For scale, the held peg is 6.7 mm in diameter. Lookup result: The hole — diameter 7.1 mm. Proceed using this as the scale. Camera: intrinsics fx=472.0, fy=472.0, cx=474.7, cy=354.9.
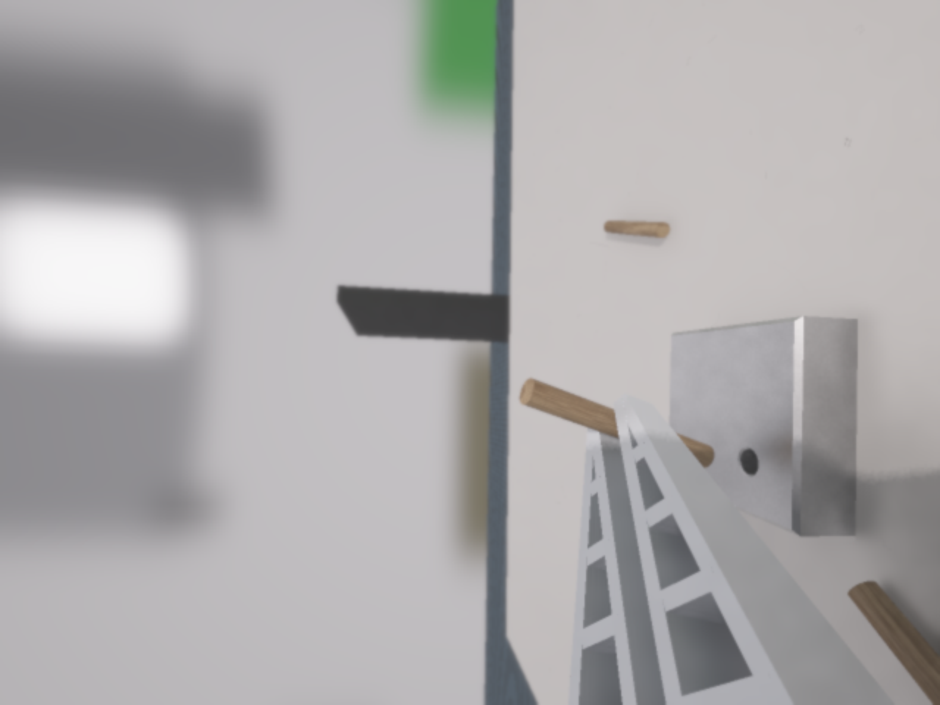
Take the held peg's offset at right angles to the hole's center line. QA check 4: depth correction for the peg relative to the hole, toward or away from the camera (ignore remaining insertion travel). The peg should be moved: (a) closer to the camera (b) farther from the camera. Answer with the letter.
a
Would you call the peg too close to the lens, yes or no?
No
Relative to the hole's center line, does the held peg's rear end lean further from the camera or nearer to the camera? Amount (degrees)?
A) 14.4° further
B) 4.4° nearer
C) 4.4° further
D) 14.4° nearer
D
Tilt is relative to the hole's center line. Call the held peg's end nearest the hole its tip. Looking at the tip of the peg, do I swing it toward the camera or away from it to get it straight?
Toward
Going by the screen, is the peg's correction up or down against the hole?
The correction is down on the screen.
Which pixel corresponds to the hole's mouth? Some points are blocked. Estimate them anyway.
(747, 462)
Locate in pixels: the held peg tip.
(704, 456)
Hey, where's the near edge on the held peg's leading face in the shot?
(714, 457)
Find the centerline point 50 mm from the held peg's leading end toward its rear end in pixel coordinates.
(552, 400)
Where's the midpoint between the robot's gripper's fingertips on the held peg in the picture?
(618, 416)
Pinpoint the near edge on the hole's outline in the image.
(757, 462)
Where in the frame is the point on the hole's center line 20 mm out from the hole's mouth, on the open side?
(680, 461)
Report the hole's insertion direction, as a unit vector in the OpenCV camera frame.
[0.99, 0.04, 0.15]
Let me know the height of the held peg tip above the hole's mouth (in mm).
11.0 mm
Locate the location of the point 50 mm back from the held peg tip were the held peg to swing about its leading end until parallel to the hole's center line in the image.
(527, 454)
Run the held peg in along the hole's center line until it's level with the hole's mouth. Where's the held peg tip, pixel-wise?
(740, 456)
